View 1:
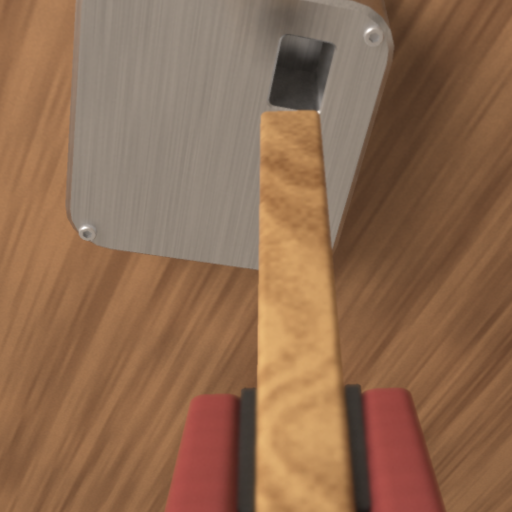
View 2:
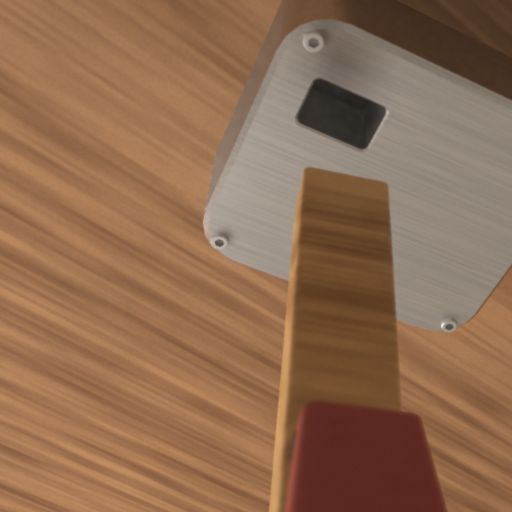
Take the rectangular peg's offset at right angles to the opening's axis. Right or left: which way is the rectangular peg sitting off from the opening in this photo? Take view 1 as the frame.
left
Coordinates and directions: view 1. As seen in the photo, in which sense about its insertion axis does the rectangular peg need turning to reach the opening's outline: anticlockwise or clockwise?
clockwise
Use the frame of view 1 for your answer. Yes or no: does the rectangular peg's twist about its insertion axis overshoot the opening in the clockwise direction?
No
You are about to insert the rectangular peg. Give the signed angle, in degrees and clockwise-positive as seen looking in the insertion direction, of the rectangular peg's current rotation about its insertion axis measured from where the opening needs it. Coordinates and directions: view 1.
-13°
